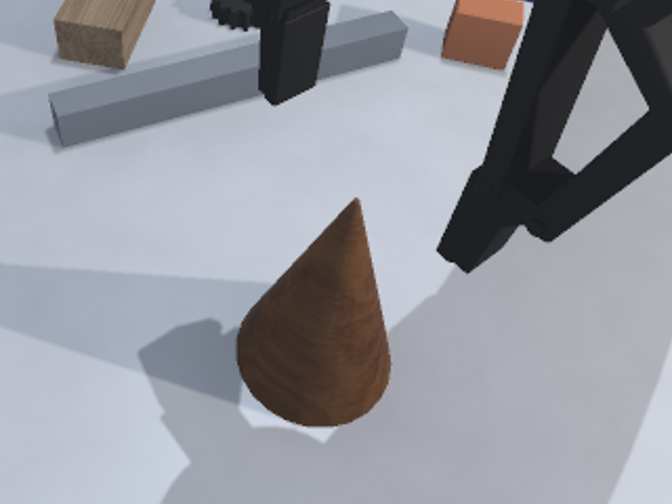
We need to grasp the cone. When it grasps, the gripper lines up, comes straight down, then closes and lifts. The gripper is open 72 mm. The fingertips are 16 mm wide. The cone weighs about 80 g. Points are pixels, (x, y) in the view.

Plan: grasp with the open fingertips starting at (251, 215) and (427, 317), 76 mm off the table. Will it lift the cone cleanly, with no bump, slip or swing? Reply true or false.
true
